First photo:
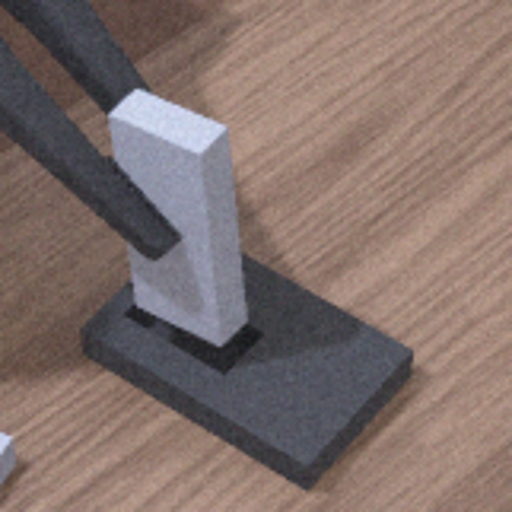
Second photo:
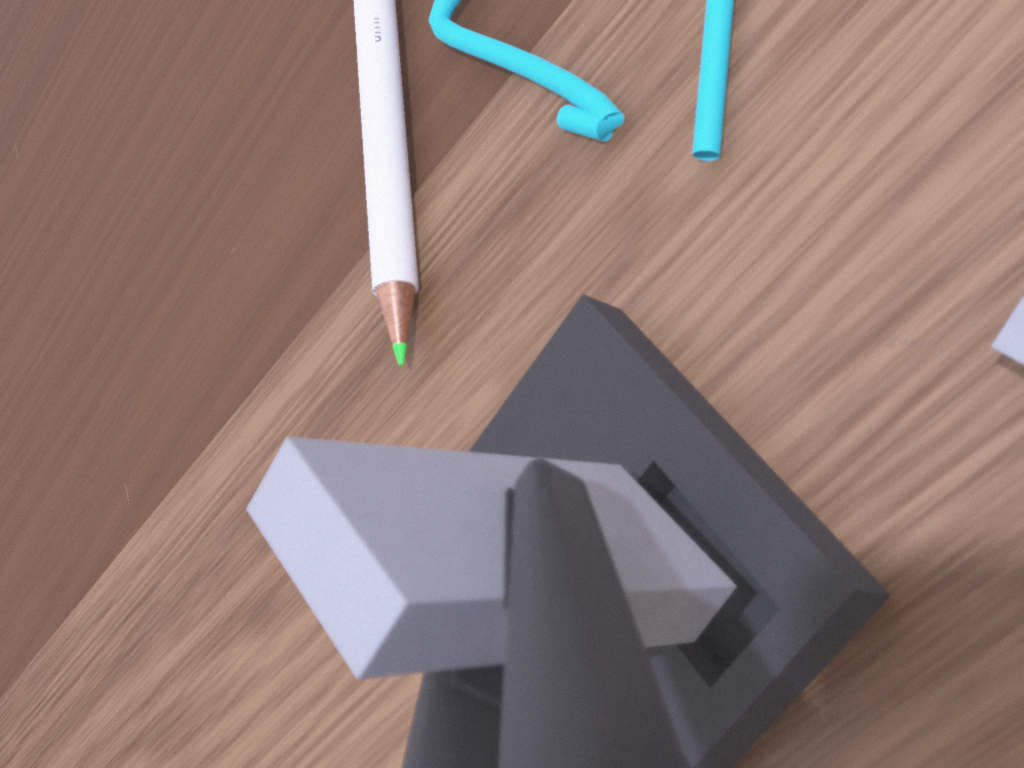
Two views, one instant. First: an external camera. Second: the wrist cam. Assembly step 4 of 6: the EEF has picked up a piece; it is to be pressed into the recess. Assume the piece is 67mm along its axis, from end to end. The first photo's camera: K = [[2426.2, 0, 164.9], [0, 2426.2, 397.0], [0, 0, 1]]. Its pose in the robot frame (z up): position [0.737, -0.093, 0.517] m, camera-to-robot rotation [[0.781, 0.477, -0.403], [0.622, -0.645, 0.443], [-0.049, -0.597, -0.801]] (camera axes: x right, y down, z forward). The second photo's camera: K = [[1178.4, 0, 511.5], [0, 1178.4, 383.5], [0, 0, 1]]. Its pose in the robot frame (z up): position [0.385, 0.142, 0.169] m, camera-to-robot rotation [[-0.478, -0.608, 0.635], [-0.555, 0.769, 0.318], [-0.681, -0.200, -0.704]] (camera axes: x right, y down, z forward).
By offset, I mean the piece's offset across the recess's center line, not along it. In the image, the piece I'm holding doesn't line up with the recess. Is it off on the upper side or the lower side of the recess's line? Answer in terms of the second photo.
upper
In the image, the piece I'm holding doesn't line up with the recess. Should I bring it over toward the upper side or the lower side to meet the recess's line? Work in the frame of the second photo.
lower
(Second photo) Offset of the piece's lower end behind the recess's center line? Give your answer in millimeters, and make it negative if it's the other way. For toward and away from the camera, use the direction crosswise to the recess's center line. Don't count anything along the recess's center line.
-0.2
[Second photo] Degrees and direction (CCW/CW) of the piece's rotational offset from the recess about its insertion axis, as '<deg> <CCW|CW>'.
1.8 CCW
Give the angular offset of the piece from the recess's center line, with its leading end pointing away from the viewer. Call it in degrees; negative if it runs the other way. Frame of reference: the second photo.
2.8
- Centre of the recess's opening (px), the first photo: x=193, y=324
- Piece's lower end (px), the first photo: x=191, y=313
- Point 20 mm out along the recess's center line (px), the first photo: x=190, y=276
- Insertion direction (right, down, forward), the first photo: [0.05, 0.60, 0.80]
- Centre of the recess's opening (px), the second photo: x=680, y=569
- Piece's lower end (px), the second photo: x=656, y=550
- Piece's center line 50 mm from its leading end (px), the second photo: x=428, y=551
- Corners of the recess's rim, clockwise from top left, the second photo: x=653, y=460, x=780, y=608, x=709, y=688, x=593, y=535
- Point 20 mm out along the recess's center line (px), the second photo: x=602, y=557
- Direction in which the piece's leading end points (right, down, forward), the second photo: [0.66, 0.10, 0.75]
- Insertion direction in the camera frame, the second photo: [0.68, 0.20, 0.70]
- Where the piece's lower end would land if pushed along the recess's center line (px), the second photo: x=683, y=555
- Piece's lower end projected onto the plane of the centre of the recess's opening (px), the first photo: x=192, y=331
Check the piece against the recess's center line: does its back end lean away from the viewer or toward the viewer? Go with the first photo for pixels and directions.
Away
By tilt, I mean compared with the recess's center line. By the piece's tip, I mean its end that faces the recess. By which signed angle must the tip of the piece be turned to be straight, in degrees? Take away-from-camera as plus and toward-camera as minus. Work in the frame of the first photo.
+5.8°
